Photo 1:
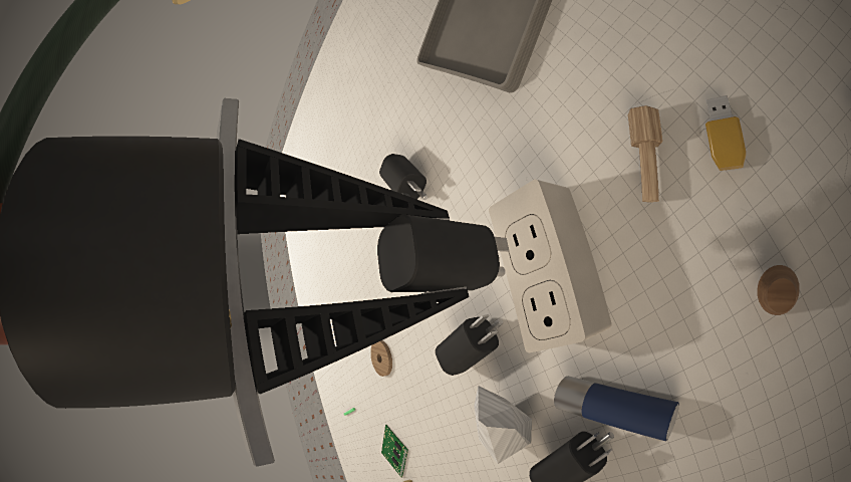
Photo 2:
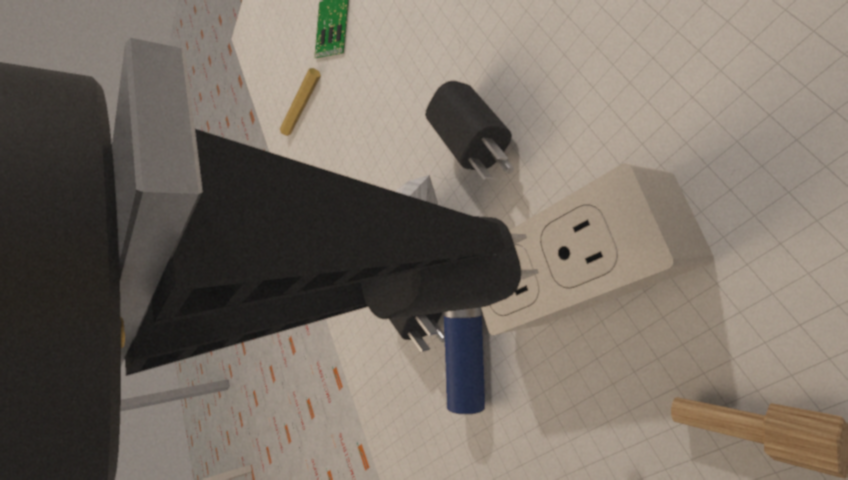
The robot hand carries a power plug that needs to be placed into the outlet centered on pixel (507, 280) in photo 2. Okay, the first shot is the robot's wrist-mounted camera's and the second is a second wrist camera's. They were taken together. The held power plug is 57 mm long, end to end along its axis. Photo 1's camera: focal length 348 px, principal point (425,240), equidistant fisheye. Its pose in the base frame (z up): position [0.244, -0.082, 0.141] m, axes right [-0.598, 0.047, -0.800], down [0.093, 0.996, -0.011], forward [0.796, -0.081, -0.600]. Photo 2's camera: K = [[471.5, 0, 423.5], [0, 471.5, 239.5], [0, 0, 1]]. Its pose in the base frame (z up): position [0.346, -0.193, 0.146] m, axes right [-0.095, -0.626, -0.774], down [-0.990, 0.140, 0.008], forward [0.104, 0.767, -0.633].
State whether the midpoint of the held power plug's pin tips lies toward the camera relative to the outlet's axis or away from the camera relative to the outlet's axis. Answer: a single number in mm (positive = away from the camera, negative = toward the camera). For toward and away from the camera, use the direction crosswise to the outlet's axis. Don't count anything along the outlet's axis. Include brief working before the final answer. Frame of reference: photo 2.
Photo 2: leading end at (514,261), outlet at (507,280)
Photo 1: leading end at (499,259), outlet at (545,310)
Let g be the gap along the axis, d the offset away from photo 2's camera, and s the offset downward in photo 2
s ≈ -7.0 mm
In photo 2 it looks -2.9 mm out along the axis: 0.66 g + 0.76 d + 0.02 s = -2.9
In photo 1 it looks -28.5 mm across the axis (down is positive): 0.96 d + 0.27 s = -28.5
Solving: g = 27.7 mm, d = -27.7 mm
Answer: -27.7
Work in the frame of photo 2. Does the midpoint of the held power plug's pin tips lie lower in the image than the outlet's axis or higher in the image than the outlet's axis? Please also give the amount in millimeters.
higher, 7.0 mm
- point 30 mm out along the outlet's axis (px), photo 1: (509,319)
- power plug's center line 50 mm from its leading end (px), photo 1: (410,254)
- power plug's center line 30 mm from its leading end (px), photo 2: (455,263)
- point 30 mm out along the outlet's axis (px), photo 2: (457,285)
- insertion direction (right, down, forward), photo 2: [0.77, -0.01, 0.63]
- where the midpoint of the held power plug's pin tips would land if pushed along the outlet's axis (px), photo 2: (560,259)
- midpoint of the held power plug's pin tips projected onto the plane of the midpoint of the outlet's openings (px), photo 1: (533,258)
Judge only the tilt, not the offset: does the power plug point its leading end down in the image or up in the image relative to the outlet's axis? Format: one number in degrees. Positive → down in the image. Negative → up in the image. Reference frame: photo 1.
4
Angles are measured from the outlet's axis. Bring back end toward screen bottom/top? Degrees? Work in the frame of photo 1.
Toward screen bottom, 4°
